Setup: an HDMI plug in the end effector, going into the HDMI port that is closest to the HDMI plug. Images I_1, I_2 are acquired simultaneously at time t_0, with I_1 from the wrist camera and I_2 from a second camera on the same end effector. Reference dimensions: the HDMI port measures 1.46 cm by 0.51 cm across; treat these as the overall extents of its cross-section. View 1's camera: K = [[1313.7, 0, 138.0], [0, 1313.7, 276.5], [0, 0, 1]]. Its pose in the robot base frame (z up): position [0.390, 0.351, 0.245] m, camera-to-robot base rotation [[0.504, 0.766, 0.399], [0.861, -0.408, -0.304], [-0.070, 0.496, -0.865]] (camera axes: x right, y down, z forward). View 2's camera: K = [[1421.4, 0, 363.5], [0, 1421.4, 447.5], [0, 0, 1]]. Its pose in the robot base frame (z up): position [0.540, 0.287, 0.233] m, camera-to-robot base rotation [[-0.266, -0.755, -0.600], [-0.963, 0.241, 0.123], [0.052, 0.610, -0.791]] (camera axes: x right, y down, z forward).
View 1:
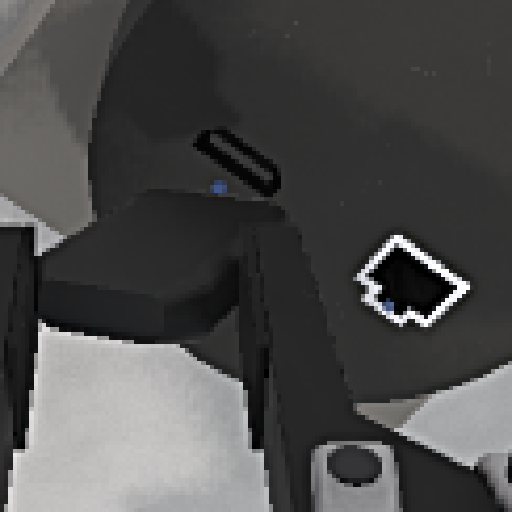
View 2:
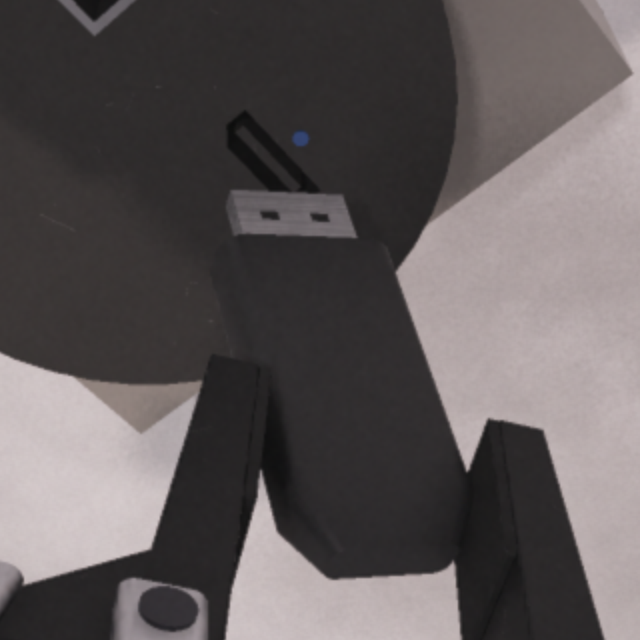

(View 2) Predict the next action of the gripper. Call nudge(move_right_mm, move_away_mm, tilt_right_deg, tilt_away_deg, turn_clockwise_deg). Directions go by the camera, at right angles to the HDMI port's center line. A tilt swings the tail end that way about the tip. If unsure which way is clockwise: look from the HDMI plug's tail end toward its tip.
nudge(-1.6, 1.1, -12, -17, 36)
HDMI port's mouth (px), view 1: [241, 160]
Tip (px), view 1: [230, 210]
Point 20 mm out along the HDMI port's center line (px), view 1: [240, 223]
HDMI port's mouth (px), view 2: [268, 162]
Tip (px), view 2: [282, 204]
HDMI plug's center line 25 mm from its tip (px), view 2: [331, 364]
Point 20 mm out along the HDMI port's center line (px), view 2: [268, 240]
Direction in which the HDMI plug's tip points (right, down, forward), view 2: [-0.25, -0.80, 0.55]
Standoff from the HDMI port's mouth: 13 mm
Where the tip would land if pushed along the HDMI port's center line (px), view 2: [281, 154]
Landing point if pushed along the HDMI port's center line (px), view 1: [231, 169]
